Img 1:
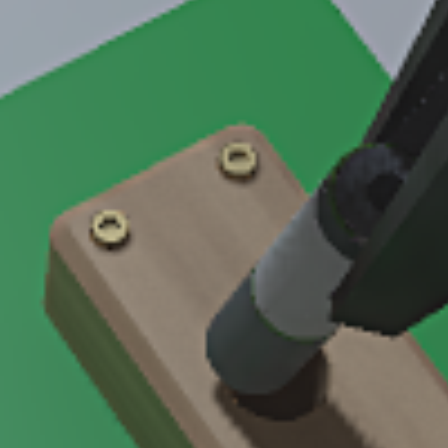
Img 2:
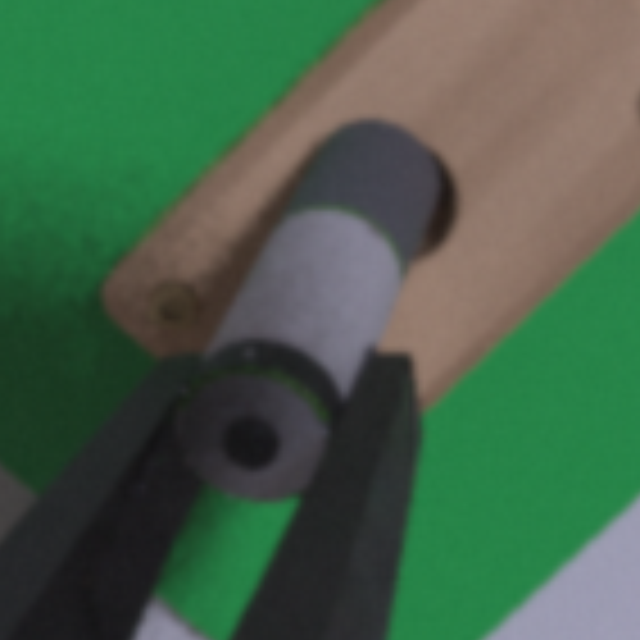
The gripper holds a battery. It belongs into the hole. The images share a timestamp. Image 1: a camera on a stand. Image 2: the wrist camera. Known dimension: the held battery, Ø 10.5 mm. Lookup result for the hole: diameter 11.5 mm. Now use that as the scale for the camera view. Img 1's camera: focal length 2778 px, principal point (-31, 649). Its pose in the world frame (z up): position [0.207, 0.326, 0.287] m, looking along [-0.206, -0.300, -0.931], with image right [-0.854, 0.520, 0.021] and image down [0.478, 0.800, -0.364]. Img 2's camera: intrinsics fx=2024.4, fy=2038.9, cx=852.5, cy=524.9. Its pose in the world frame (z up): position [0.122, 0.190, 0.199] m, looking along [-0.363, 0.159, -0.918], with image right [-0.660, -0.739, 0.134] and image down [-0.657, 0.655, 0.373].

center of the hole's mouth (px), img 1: (277, 371)
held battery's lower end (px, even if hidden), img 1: (252, 348)
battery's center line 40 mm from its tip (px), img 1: (371, 211)
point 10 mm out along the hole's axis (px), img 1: (289, 327)
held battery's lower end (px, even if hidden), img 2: (377, 176)
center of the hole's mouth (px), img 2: (390, 201)
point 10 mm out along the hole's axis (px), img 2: (381, 229)
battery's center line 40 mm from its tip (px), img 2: (267, 409)
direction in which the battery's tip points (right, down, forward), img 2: [-0.01, -0.54, 0.84]
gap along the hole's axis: 4.8 mm
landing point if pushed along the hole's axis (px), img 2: (382, 164)
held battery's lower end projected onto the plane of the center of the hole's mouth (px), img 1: (246, 369)

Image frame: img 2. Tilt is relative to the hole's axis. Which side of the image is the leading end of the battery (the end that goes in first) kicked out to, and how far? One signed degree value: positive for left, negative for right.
-7°

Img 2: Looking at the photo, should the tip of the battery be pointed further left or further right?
It should be pointed further left.

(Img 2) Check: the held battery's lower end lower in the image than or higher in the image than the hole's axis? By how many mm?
higher, 3.3 mm

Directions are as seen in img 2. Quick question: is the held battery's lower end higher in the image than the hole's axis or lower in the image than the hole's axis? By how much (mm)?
higher, 3.3 mm

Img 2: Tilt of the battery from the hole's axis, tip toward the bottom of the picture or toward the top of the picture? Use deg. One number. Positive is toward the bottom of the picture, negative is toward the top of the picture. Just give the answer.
-10

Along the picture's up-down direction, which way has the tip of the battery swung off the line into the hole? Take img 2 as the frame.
Upward

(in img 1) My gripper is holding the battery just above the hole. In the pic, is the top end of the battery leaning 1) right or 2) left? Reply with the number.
1

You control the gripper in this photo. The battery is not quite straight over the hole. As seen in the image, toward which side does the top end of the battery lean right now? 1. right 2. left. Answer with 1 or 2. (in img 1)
1

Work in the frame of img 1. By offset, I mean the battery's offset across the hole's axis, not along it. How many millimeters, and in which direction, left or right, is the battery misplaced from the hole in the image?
3.3 mm, left
